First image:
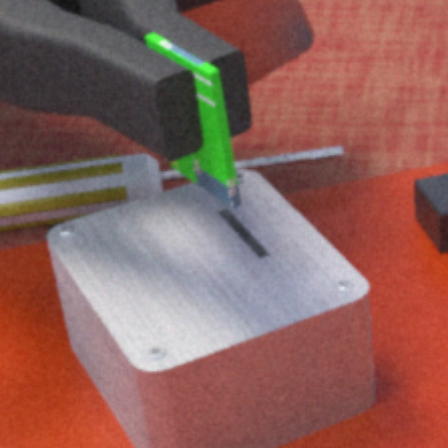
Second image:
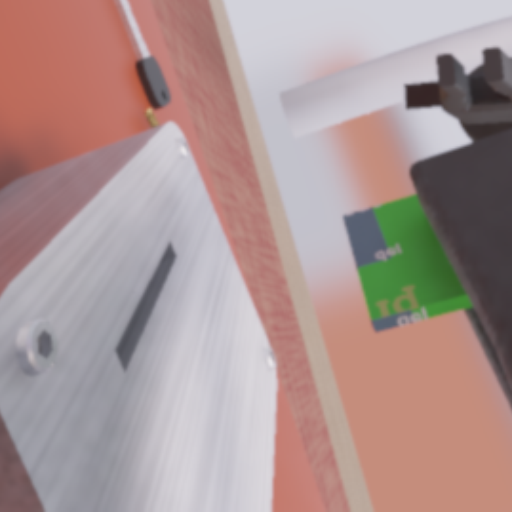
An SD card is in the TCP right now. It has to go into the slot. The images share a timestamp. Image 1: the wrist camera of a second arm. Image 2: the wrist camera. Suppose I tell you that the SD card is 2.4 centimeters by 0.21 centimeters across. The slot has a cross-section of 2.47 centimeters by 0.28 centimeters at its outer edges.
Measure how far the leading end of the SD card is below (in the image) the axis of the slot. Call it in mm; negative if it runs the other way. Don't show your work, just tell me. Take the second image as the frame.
4.7
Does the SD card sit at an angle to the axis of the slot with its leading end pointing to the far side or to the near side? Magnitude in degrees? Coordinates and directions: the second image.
2° to the near side
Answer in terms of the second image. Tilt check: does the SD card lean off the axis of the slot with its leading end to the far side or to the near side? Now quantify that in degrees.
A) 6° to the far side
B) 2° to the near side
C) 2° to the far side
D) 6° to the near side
B
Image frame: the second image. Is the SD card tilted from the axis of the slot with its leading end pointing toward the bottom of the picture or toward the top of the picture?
Up
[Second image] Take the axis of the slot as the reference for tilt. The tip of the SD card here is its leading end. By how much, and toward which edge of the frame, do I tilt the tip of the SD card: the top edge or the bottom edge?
2° toward the bottom edge
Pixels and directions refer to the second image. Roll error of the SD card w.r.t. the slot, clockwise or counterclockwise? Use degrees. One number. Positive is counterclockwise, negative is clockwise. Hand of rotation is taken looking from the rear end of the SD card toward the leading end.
10
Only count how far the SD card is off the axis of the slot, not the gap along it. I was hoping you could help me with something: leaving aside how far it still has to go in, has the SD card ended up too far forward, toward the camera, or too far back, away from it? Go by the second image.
back
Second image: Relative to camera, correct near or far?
Near
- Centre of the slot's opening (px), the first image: [242, 232]
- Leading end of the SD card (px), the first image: [206, 186]
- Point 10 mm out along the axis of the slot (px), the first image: [238, 196]
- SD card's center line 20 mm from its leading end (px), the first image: [190, 104]
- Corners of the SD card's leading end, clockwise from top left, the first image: [172, 167], [180, 164], [241, 205], [233, 209]
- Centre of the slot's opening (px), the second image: [151, 294]
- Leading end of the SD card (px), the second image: [355, 266]
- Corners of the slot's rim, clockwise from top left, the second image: [170, 240], [177, 256], [125, 373], [114, 350]
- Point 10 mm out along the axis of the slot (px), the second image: [224, 270]
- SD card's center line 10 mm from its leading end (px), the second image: [420, 247]
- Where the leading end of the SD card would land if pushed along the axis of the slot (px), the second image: [208, 314]
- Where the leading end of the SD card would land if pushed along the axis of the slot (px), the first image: [219, 279]
